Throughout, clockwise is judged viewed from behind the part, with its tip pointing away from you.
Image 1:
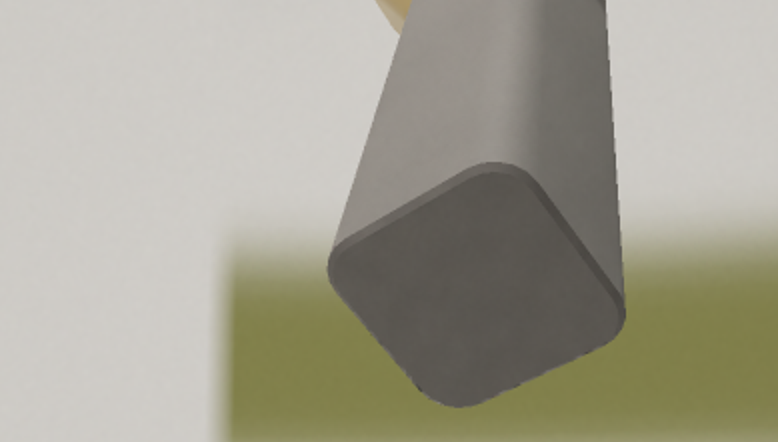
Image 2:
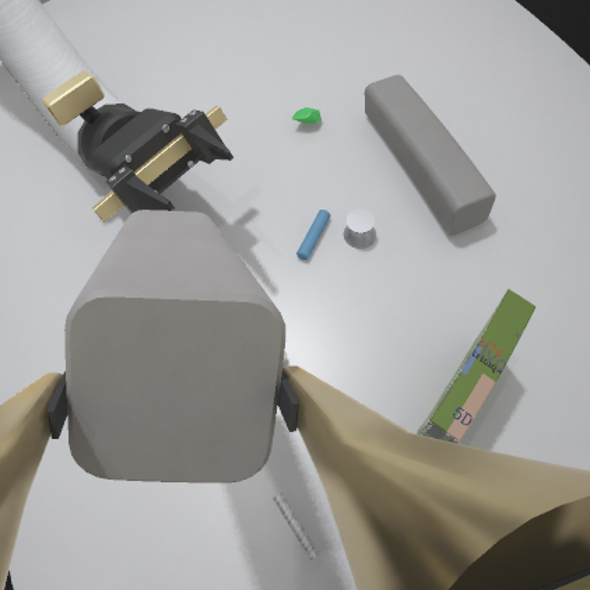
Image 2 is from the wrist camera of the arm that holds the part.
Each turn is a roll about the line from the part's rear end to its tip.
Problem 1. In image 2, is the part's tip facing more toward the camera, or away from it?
Away

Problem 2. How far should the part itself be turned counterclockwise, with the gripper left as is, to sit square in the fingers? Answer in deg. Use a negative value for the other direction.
4

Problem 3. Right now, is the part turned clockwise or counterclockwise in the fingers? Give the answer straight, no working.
Clockwise
